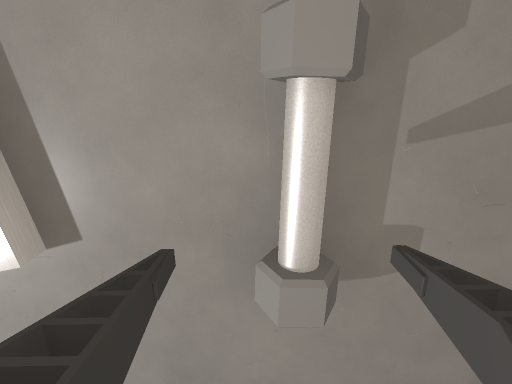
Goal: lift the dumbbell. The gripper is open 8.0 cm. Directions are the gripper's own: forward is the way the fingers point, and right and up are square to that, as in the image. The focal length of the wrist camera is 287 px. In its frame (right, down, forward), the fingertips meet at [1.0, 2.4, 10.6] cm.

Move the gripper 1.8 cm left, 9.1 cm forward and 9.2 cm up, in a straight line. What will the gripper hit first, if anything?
The dumbbell

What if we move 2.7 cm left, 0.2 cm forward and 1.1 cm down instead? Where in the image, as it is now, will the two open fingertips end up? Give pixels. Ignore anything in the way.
[110, 281] and [316, 277]

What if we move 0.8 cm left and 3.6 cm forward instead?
[177, 220] and [340, 217]
